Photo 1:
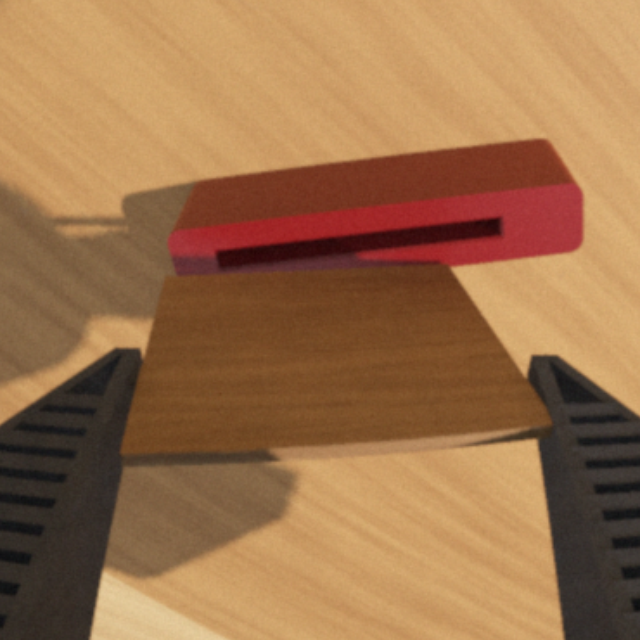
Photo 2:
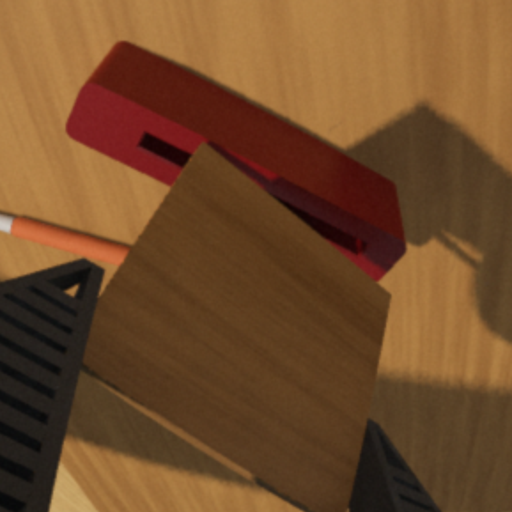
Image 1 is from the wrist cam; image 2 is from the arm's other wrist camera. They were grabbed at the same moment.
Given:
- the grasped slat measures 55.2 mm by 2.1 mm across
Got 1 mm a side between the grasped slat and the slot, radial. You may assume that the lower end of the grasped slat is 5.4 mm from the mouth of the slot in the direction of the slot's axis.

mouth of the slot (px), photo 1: (356, 244)
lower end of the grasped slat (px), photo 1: (308, 275)
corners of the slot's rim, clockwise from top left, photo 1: (213, 252), (500, 218), (501, 236), (218, 269)
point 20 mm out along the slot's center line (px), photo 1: (356, 298)
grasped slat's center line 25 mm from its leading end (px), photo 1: (319, 331)
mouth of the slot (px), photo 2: (257, 197)
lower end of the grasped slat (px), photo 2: (299, 223)
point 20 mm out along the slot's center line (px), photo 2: (249, 254)
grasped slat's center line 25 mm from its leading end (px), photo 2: (270, 303)
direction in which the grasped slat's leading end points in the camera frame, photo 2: [0.28, -0.63, 0.72]
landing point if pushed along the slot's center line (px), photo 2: (300, 208)
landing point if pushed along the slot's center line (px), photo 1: (309, 261)
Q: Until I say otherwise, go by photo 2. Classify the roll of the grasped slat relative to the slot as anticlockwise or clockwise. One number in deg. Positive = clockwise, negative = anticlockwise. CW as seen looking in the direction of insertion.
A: 8
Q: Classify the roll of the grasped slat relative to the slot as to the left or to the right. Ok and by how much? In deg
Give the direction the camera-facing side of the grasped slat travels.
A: 8° right
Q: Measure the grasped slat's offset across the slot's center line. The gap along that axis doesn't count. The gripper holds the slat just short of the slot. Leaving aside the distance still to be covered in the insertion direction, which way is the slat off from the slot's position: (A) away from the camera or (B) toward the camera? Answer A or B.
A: A
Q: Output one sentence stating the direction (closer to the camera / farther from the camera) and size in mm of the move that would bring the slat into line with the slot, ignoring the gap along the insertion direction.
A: Move it 2 mm closer to the camera.
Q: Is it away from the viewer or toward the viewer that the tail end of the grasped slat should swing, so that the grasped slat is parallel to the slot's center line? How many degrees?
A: 3° toward
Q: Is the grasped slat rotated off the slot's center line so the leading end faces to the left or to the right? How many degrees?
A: 11° right
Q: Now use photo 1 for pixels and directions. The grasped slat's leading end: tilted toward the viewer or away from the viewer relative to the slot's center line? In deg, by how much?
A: 9° away
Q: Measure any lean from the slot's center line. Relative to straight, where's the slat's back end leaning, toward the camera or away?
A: It's leaning toward the camera.
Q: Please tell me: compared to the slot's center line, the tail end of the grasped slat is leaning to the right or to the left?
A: right
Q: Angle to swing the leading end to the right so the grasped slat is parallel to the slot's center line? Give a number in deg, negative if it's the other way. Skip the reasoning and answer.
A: 7
